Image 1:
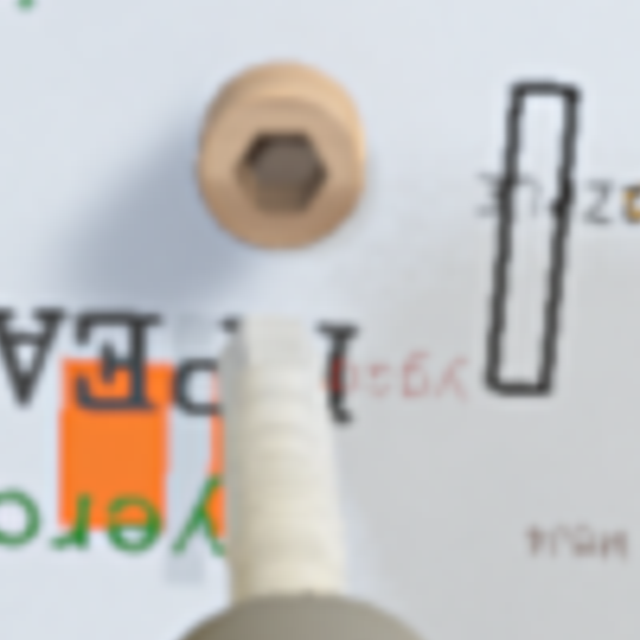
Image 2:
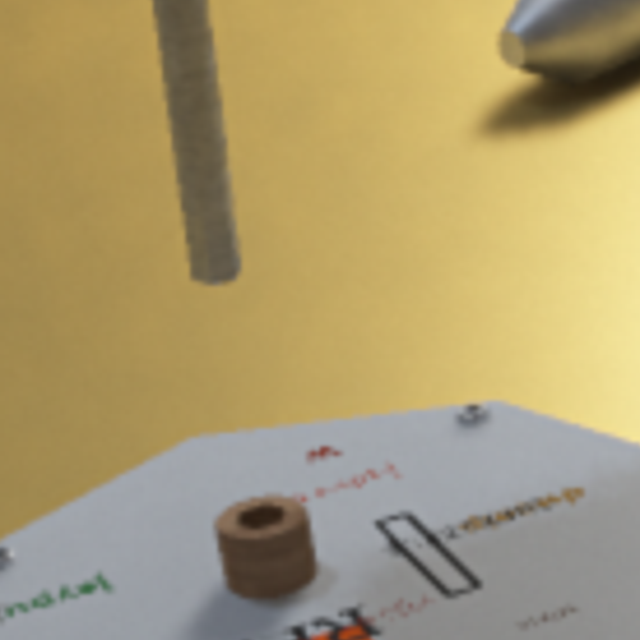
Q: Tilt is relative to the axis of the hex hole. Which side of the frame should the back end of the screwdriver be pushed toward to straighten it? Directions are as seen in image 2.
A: Left
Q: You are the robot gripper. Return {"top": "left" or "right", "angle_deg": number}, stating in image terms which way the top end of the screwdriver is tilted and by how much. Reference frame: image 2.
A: {"top": "right", "angle_deg": 2.8}
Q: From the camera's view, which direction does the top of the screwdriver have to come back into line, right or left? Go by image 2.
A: Left
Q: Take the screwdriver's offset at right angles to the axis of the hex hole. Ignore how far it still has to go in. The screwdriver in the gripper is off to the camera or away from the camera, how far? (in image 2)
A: To the camera, 2 mm.
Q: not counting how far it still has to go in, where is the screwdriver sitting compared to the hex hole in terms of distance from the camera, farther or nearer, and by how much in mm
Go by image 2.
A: nearer, 2 mm
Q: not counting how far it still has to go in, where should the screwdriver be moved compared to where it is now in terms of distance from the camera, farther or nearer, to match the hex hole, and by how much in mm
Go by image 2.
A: farther, 2 mm
